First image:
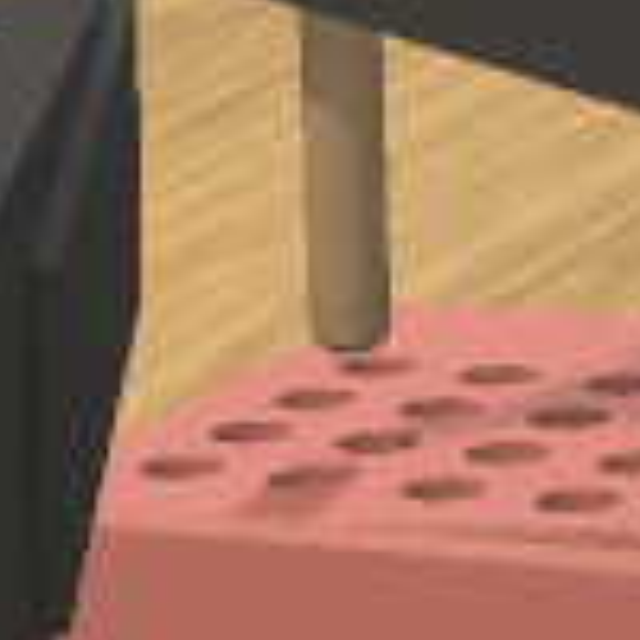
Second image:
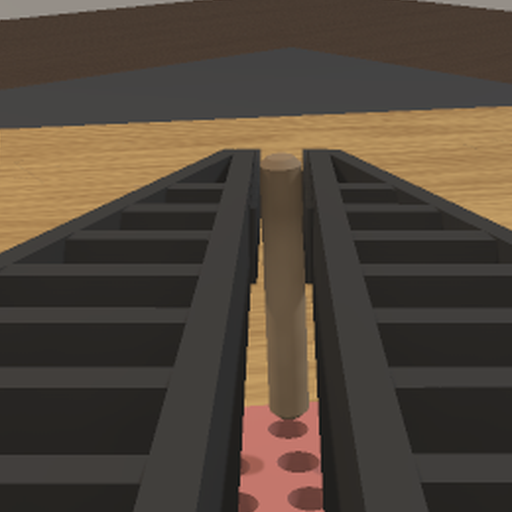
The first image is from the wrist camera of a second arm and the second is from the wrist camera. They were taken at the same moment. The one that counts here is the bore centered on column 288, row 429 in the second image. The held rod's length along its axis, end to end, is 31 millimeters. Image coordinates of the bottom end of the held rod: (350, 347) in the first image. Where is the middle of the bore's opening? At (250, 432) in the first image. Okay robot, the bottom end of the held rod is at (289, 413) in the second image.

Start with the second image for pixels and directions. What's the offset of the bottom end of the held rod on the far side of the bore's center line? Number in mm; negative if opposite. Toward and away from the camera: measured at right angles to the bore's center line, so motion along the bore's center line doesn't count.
-7.3
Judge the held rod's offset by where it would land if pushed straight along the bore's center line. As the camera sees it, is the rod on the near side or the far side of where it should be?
the near side
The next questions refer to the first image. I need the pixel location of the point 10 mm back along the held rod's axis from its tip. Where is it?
(345, 176)
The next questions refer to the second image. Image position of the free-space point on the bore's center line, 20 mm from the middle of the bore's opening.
(288, 275)
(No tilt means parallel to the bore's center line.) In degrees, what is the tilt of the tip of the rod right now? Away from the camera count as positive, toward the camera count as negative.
+2.4°
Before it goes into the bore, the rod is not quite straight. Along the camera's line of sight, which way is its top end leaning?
Toward the camera
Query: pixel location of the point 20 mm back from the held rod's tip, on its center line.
(283, 252)
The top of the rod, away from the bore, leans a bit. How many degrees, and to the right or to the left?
2.1° to the left
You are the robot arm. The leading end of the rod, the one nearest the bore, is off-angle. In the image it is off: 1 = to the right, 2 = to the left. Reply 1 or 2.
1
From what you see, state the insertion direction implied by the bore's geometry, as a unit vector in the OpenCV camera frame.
[0.00, 0.97, 0.23]
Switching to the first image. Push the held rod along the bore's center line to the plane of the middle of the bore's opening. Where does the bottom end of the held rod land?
(355, 445)
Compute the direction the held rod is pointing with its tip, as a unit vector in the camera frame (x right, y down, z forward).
[0.02, 0.98, 0.21]
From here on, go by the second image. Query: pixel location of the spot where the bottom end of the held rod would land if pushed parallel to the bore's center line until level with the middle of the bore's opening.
(289, 458)
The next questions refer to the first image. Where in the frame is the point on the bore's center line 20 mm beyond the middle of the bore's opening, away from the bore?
(234, 90)
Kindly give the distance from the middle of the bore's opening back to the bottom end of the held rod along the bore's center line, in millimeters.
5.7
